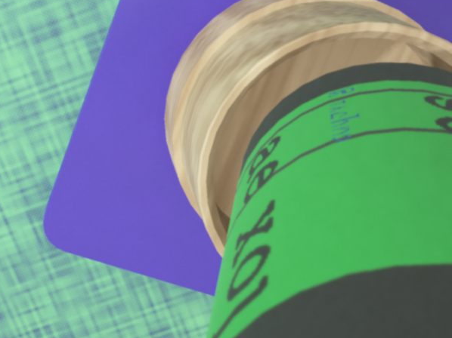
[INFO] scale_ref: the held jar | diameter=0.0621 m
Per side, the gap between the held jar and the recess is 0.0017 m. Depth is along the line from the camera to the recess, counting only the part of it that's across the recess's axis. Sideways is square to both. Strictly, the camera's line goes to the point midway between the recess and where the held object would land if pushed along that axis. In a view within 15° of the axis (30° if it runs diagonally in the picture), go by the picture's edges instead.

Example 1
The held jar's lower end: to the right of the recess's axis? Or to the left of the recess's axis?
right

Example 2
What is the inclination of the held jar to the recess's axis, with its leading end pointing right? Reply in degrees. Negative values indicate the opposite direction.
13

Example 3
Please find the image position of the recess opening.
[356, 176]

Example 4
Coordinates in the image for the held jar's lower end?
[386, 197]

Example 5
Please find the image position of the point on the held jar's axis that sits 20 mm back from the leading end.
[397, 243]

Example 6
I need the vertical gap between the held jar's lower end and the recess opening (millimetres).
11.1

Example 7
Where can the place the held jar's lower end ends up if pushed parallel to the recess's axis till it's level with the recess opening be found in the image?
[365, 176]
